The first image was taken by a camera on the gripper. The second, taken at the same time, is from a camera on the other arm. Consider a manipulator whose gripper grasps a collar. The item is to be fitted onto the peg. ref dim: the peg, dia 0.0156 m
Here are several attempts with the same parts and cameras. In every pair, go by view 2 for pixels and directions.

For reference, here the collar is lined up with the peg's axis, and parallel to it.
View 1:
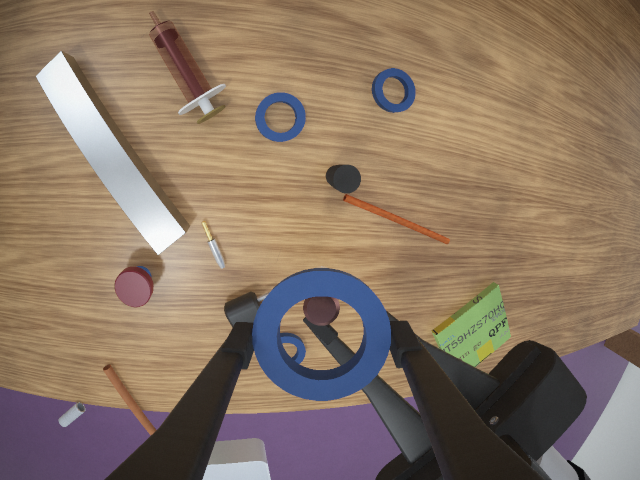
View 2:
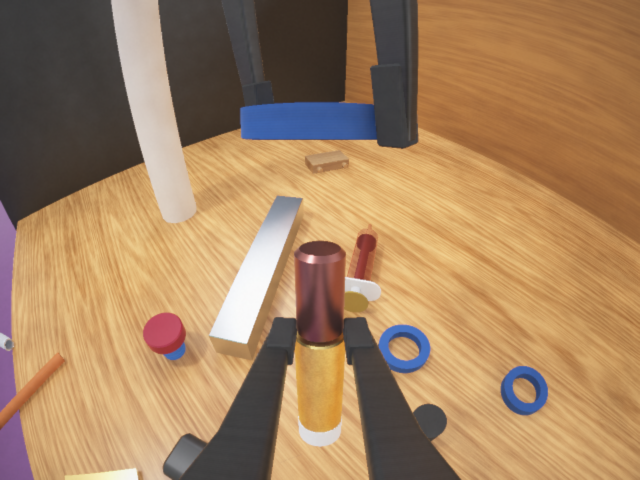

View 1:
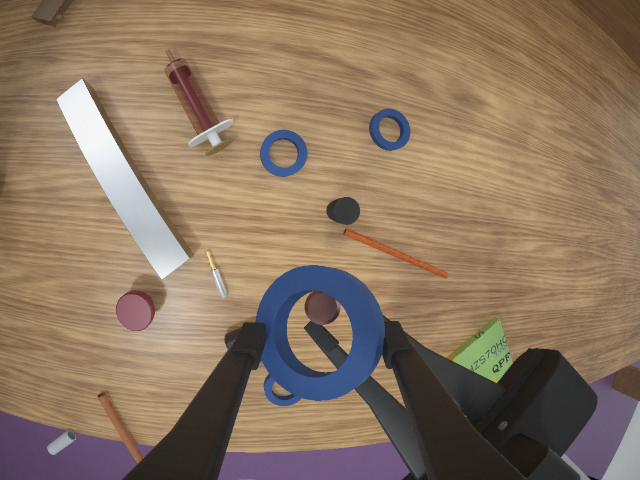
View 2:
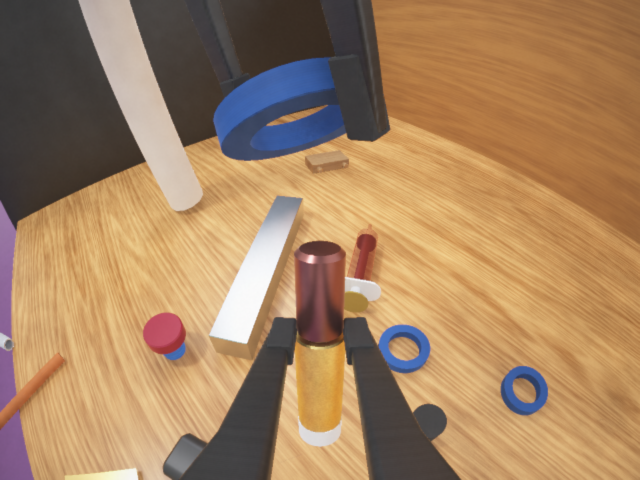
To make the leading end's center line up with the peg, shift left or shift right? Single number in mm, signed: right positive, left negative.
5
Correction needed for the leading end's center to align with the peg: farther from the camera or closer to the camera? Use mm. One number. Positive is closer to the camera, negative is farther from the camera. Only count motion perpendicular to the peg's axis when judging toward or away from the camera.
-4
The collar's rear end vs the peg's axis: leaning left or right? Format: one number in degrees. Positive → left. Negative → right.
17.4
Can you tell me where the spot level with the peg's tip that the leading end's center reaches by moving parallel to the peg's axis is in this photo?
(303, 253)
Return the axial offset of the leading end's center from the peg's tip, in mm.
34

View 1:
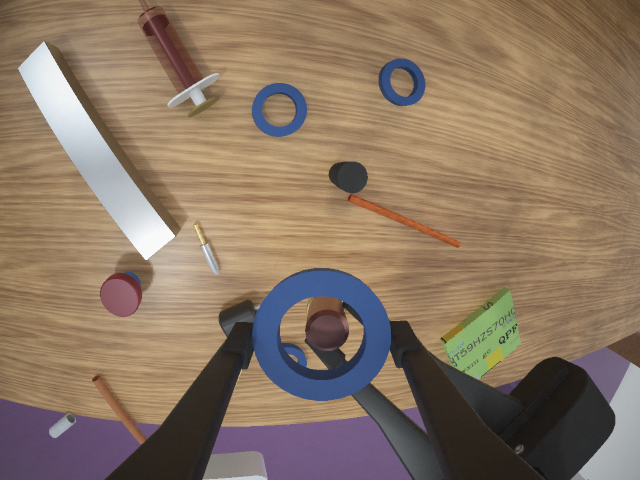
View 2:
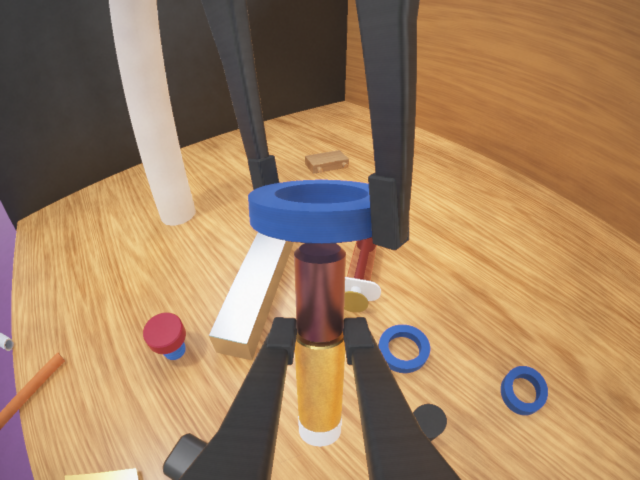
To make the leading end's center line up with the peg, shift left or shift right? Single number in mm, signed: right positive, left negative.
0
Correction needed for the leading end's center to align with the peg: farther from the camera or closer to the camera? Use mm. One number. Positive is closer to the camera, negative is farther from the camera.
3
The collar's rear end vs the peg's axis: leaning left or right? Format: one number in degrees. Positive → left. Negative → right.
0.1
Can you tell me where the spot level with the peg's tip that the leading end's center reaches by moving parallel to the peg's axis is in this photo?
(321, 244)
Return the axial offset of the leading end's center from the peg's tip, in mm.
8

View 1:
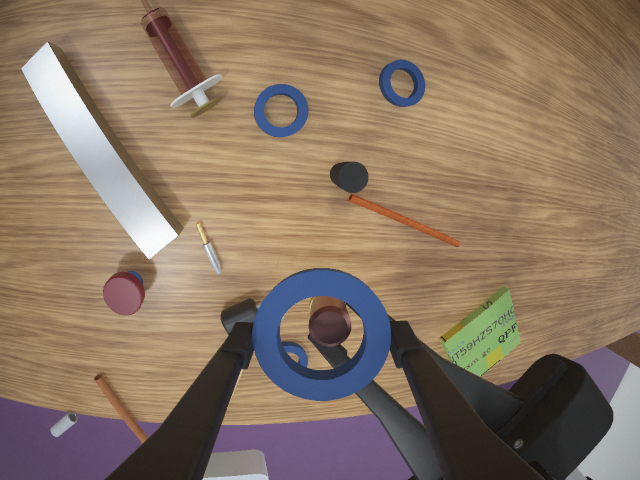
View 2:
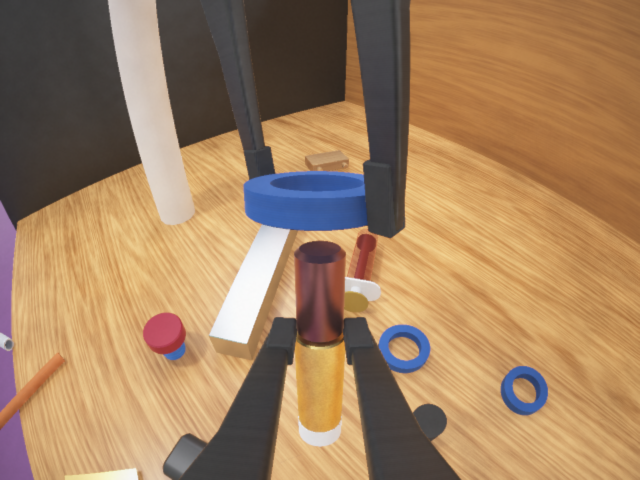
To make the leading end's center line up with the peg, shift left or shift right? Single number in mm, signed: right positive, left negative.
1
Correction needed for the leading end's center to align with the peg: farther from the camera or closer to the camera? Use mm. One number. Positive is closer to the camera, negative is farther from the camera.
3
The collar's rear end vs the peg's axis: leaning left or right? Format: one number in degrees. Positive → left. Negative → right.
-0.2
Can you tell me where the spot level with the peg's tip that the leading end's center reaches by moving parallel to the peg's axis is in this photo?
(317, 243)
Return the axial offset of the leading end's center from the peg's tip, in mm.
11

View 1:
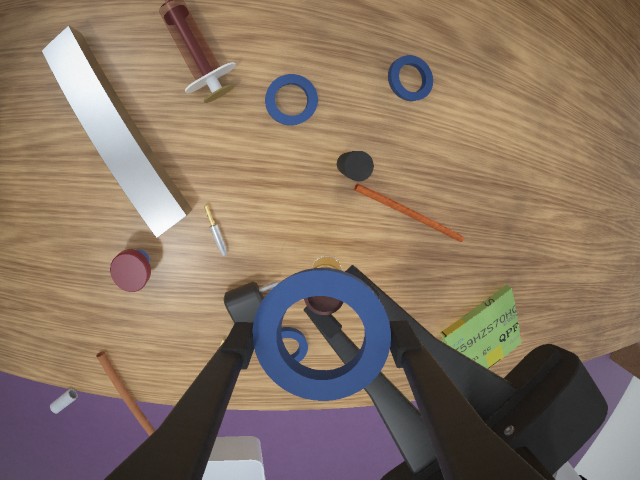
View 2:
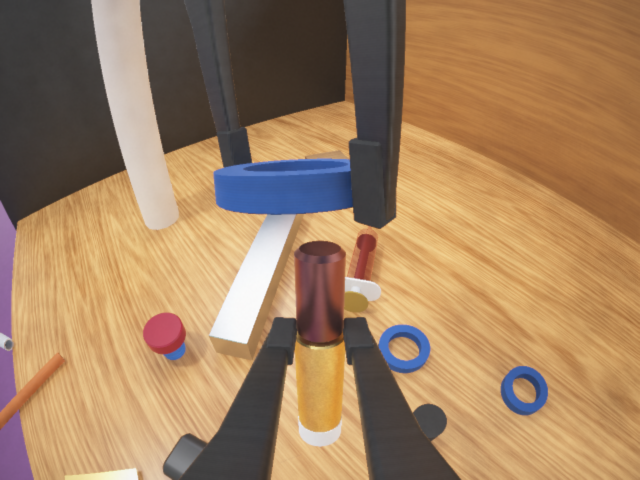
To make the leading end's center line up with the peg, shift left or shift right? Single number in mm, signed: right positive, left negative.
6
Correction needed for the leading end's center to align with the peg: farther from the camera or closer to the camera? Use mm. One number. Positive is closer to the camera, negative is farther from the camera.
-6
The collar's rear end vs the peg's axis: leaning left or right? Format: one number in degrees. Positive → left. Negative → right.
1.6
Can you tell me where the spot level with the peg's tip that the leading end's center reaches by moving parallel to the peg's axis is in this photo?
(298, 256)
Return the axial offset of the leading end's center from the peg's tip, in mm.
17

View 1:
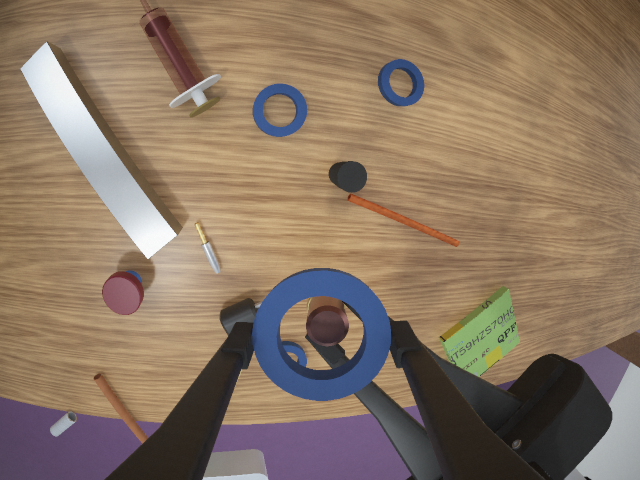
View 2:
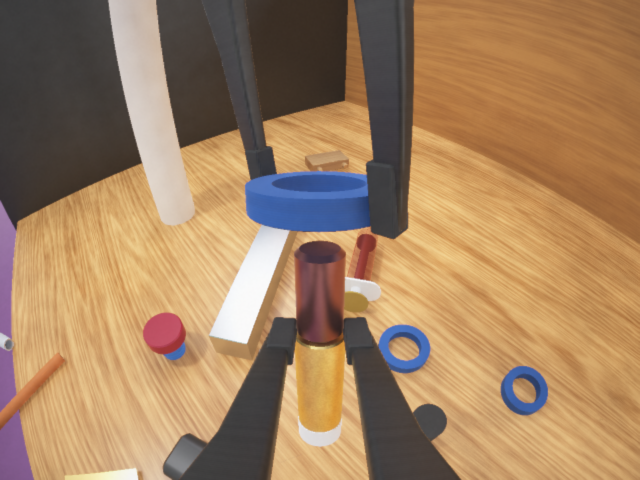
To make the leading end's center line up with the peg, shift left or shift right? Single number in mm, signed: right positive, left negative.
0
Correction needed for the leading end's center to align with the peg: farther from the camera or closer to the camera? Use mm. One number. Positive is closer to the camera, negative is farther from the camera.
3
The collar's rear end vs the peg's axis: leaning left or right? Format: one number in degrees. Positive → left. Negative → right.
-0.1
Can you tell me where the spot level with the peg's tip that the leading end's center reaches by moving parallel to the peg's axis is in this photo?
(319, 244)
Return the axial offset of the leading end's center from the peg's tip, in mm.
11
